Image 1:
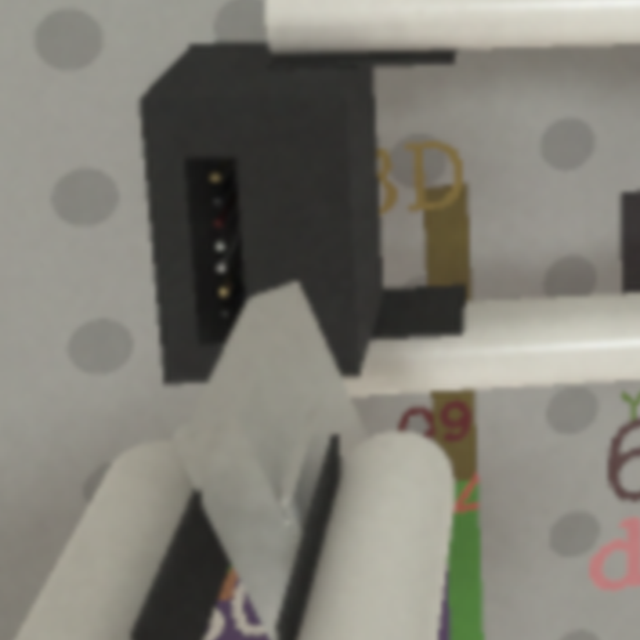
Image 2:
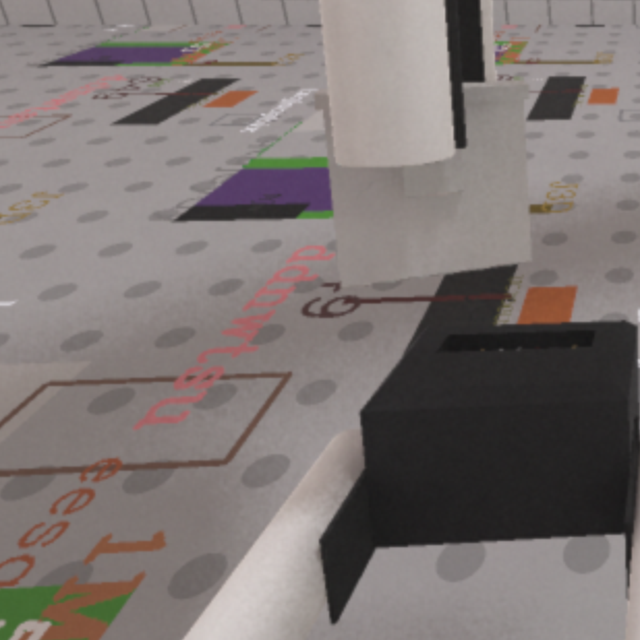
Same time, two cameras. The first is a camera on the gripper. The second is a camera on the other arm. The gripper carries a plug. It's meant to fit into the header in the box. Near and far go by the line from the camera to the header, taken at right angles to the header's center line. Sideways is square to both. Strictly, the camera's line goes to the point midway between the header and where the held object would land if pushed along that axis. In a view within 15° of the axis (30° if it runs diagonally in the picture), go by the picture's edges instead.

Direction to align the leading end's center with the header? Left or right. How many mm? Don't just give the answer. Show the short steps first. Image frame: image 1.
Leading end at (317, 383), header at (216, 252)
Gap along the axis ≈ 18.7 mm
Pushed straight in, it lands at (345, 296)
Its miss has a component of 136.1 px right
Scale that way ≈ 8.28 px/mm
Offset = 136.1 / 8.28 = 16.4 mm
Final answer: 16.4 mm left
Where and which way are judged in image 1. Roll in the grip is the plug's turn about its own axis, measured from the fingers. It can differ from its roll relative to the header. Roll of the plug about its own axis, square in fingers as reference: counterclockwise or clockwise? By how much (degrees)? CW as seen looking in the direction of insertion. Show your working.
Across its leading end, its midline runs from (293, 391) to (341, 374)
Square in the fingers, that would run from (291, 384) to (342, 382)
So it's rolled about 19° counterclockwise
Final answer: 19° counterclockwise
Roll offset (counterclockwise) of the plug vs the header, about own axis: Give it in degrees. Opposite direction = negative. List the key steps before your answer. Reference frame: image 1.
Across its leading end, its midline runs from (293, 391) to (341, 374)
Matched to the header, that would run from (291, 384) to (342, 382)
So it's rolled about 19° counterclockwise
Final answer: 19
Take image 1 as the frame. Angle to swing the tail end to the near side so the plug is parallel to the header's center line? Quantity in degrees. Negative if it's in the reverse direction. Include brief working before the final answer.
Leading end at (317, 383)
20 mm back along its center line: (276, 506)
If it were straight, that would be at (276, 506)
The difference has a component of 0.0 px to the far side
At about 9.7 px/mm, that's 0.0 / 9.7 = 0.0 mm
Its tail end leans asin(0.0 / 20) = 0° that way
Final answer: 0
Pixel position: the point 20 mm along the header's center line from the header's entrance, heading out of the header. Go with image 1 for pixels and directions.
(166, 340)
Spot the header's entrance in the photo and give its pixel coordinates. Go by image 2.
(518, 340)
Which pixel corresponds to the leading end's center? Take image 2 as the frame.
(440, 268)
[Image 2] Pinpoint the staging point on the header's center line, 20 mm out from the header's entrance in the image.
(512, 225)
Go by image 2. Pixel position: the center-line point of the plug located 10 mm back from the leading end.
(435, 199)
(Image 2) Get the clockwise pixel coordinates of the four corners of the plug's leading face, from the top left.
(345, 274), (526, 250), (532, 262), (341, 289)
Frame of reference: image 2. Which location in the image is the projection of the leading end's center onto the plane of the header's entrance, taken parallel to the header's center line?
(450, 391)
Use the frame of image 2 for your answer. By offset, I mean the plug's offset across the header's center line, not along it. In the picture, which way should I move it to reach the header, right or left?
right
